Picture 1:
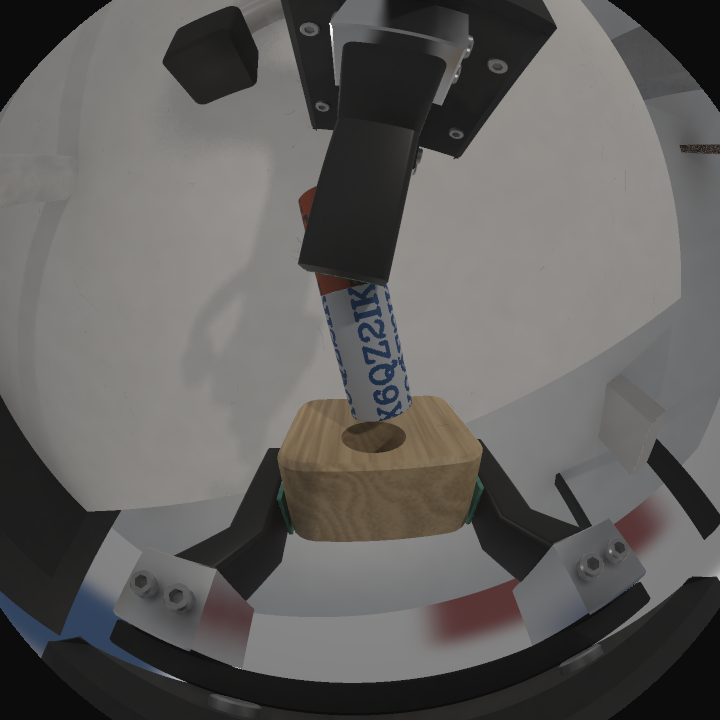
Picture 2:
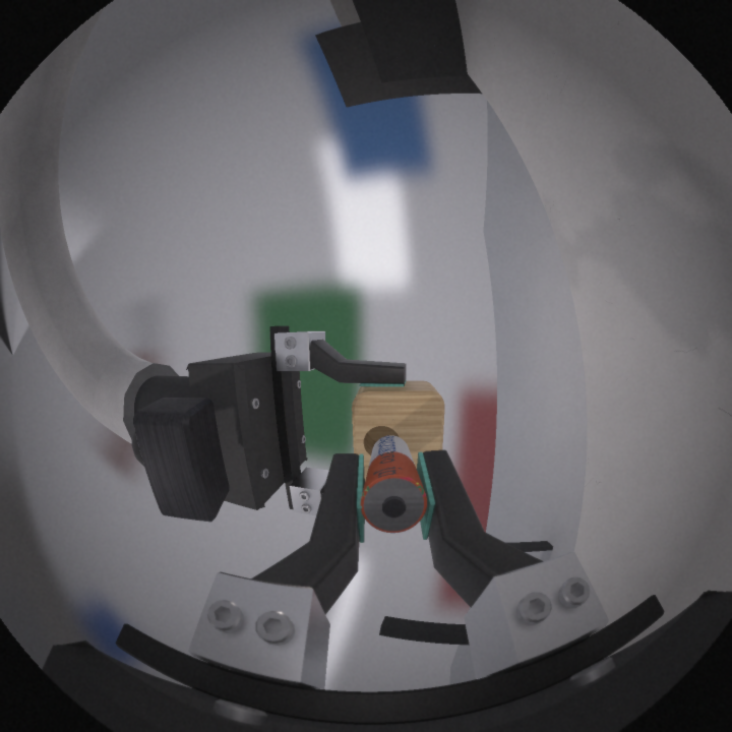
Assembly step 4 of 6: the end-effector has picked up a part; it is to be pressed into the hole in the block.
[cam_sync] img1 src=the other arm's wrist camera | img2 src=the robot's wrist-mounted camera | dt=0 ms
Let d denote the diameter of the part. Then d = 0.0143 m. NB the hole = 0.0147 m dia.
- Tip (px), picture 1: (381, 408)
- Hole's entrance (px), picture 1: (373, 435)
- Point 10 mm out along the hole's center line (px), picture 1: (373, 394)
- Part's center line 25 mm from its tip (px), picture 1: (356, 301)
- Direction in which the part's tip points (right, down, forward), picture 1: [0.23, 0.95, 0.21]
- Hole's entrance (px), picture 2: (381, 442)
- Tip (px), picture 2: (390, 453)
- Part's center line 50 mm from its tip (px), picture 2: (393, 505)
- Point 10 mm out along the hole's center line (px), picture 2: (381, 453)
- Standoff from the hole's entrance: 5.2 mm
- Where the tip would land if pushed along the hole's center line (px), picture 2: (390, 447)
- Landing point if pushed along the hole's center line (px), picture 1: (381, 428)

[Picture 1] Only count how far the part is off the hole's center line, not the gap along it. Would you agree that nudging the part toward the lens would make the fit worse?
No

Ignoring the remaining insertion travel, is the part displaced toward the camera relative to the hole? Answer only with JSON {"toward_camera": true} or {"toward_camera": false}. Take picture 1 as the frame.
{"toward_camera": false}
